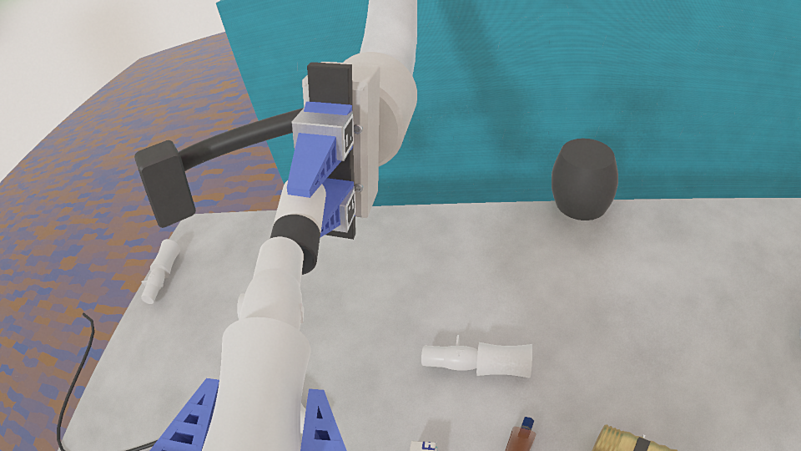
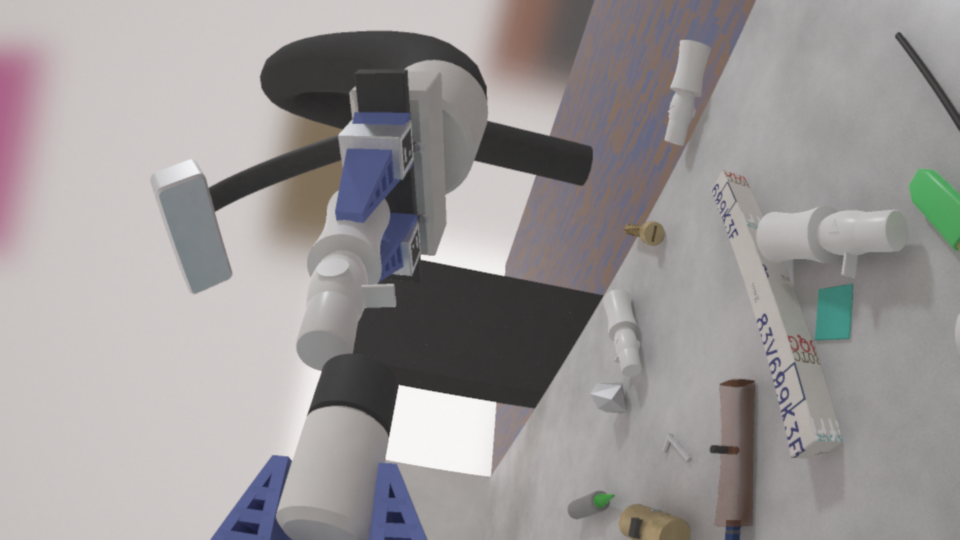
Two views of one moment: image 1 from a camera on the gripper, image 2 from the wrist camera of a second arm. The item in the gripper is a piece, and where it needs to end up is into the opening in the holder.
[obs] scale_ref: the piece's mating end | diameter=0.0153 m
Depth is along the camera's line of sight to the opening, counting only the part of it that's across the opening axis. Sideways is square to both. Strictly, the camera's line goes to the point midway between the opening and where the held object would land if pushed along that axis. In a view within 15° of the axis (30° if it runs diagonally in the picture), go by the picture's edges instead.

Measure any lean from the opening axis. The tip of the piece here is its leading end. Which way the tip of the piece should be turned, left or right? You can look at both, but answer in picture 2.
It should be turned to the left.
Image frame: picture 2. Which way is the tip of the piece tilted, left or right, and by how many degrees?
Right, 5 degrees
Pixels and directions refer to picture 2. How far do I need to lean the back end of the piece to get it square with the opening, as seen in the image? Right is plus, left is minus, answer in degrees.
5°
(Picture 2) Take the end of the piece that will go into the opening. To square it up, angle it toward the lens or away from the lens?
Away from the lens
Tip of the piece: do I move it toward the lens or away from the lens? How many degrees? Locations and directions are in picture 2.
Away from the lens, 5°
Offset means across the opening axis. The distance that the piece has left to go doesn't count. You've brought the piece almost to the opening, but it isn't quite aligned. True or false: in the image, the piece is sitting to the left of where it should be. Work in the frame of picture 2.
True
